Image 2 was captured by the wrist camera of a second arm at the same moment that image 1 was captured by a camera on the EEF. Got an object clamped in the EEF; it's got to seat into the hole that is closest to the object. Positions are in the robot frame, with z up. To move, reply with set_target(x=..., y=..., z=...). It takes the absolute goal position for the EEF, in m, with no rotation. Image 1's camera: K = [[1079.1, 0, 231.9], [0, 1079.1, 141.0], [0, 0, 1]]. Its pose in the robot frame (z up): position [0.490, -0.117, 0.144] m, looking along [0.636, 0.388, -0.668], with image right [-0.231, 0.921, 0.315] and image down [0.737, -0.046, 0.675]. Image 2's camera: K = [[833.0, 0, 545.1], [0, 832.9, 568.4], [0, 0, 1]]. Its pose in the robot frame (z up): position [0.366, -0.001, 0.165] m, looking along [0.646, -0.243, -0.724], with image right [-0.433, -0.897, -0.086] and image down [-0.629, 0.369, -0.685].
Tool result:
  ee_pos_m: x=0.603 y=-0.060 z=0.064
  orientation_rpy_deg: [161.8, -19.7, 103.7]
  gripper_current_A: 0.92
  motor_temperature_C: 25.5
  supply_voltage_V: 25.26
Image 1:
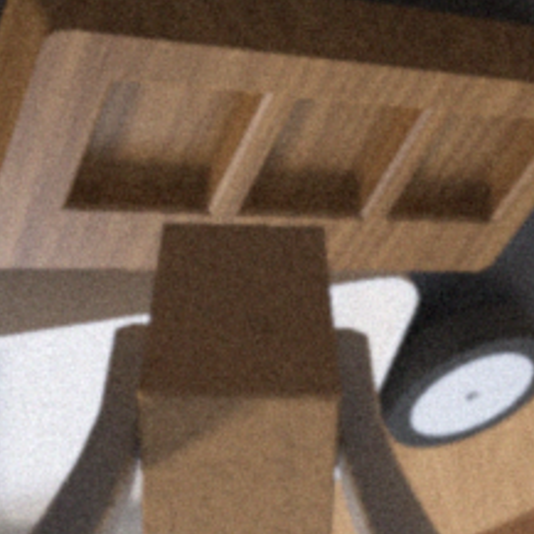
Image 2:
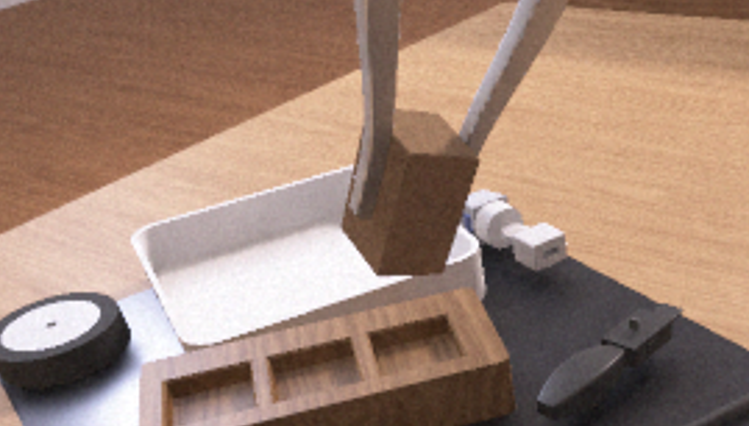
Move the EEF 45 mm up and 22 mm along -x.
set_target(x=0.581, y=-0.060, z=0.109)
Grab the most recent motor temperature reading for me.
25.5 C
